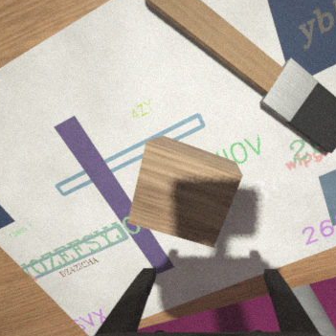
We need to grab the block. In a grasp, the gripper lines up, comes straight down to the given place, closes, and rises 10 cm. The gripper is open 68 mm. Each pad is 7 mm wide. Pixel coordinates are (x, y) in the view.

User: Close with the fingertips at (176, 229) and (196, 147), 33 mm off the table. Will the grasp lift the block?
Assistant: Yes
